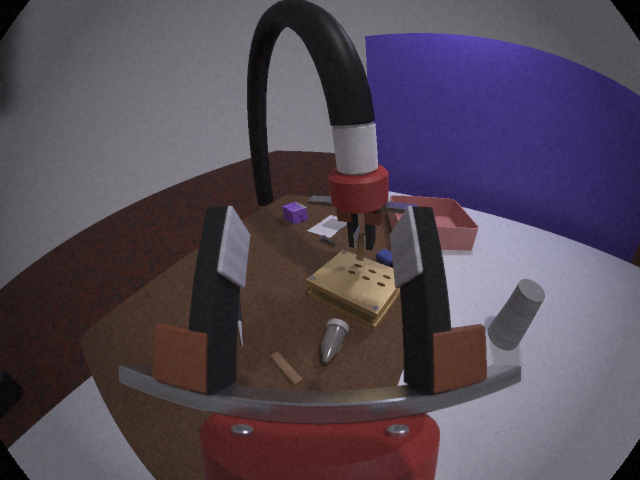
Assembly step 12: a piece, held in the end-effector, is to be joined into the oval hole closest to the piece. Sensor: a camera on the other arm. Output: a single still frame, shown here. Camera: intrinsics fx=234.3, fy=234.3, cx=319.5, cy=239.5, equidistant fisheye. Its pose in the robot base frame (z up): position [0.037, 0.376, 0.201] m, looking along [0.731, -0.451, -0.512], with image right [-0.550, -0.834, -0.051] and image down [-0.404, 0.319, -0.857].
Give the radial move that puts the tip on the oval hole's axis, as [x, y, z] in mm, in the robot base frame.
[-1.6, 4.0, 0.0]

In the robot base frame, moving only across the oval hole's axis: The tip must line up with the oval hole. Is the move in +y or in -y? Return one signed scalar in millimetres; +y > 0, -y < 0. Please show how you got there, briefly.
Move right ≈ -1.9 mm, along [-0.68, -0.73, 0.00]
Move away from the camera ≈ -3.9 mm, along [0.73, -0.68, 0.00]
y: -1.9 × -0.73 + -3.9 × -0.68 = 4.0 mm
Answer: 4.0

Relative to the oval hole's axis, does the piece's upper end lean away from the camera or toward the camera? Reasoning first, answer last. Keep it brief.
If it were straight, the piece would be seen about 54° from end-on
It's seen about 46° from end-on
Its upper end leans 54 - 46 = 8° toward the camera, so its tip points away from the camera
Answer: toward

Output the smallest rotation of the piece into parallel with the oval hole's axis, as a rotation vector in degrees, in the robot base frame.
[4, 8, 0]

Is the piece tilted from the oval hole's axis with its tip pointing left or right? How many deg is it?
left, 3 deg

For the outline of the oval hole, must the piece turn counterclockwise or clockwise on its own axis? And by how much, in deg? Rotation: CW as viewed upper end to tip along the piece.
Unclear from this view: probably between 19 deg clockwise and 30 deg counterclockwise. I'd look again from closer, or from another side.

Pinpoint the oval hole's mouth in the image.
(358, 265)

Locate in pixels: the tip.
(359, 259)

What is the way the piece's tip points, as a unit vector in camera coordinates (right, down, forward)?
[0.03, 0.77, 0.64]

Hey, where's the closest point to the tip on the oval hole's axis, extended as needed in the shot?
(358, 260)

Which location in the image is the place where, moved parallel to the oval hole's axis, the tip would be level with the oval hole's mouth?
(359, 264)
